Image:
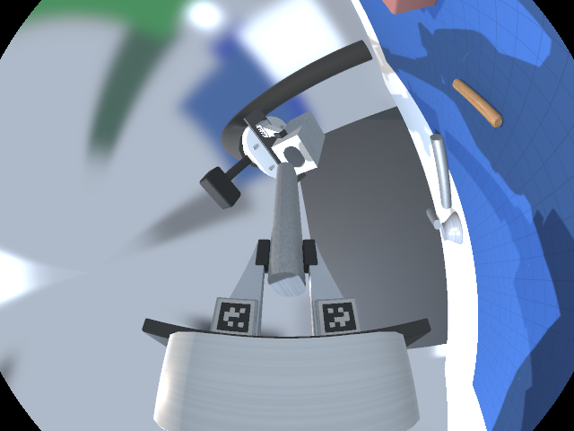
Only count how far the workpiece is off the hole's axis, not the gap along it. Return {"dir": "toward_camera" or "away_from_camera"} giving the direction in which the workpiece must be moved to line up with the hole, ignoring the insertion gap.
{"dir": "toward_camera"}
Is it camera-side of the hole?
No.
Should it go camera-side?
Yes.
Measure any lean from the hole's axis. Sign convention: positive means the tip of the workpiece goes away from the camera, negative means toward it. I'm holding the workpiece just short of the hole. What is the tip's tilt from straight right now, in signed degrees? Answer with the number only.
13
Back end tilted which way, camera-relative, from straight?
Toward the camera.
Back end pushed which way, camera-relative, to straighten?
Away from the camera.
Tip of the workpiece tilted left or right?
Left
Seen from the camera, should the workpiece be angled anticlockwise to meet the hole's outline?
Yes
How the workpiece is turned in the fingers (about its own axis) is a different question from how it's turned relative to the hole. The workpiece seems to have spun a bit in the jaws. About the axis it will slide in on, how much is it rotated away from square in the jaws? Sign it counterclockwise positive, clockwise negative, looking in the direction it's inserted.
19°
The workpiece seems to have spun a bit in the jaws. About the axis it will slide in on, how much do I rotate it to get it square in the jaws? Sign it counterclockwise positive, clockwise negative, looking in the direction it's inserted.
-19°
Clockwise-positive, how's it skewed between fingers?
-19°
